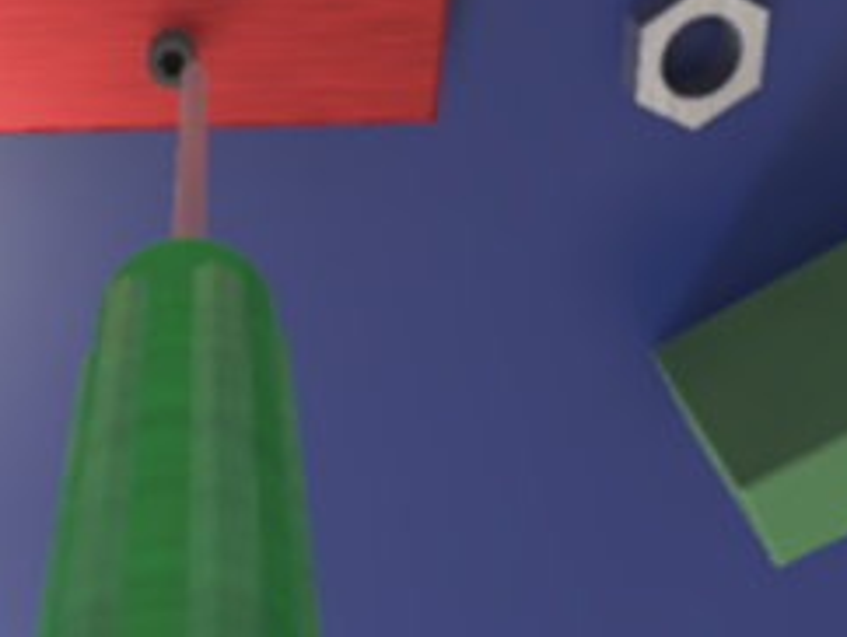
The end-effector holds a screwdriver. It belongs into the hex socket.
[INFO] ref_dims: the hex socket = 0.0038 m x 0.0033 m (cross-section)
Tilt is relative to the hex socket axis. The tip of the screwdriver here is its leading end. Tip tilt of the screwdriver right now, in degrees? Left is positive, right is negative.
-2°

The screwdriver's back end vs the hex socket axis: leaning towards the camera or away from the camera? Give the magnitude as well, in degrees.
Towards, 2°

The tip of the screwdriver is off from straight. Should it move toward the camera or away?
toward

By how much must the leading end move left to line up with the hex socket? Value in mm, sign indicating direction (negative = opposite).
2.7

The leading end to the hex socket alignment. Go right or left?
Left

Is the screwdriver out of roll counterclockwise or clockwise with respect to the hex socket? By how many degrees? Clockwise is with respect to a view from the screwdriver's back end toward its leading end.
Hard to tell from this view: probably between 4° clockwise and 30° counterclockwise. I'd look again from closer, or from another side.

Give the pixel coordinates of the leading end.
[194, 72]

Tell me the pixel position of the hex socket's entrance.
[172, 64]

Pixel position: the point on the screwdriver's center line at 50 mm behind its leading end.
[190, 198]

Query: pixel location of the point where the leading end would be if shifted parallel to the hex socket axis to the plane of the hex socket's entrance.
[193, 62]
